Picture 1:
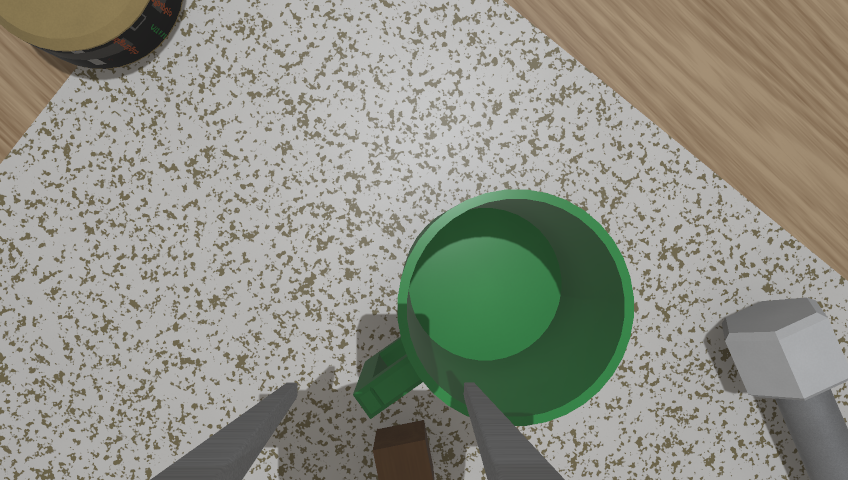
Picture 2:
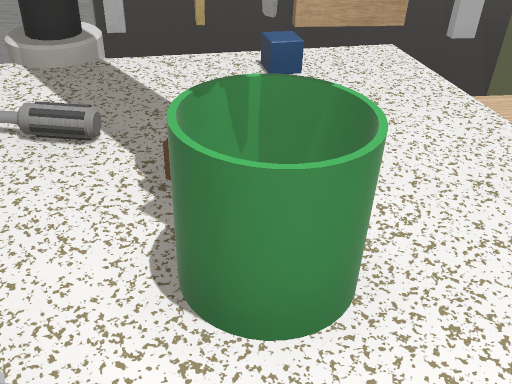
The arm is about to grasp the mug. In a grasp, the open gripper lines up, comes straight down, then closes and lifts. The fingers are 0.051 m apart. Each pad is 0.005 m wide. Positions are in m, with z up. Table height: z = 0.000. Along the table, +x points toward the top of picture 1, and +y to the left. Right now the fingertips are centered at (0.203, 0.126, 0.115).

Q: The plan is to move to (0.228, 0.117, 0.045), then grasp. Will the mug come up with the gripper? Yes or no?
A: Yes

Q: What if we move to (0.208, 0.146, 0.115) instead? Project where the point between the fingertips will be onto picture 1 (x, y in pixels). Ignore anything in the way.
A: (315, 374)

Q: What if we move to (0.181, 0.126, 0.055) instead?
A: (390, 396)

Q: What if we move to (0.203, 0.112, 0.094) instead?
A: (425, 370)

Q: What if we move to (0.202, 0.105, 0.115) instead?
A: (447, 393)
